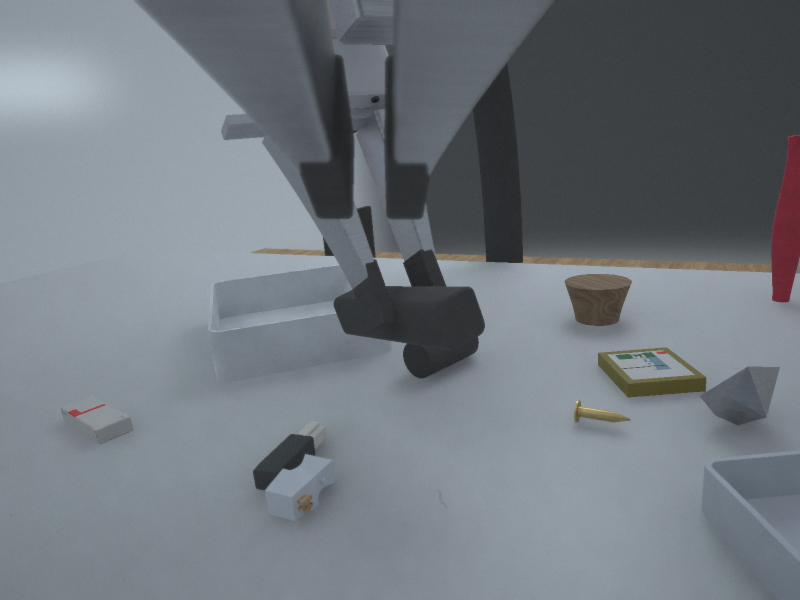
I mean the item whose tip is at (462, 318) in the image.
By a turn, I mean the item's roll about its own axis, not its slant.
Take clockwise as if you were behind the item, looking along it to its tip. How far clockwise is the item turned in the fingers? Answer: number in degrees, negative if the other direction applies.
12
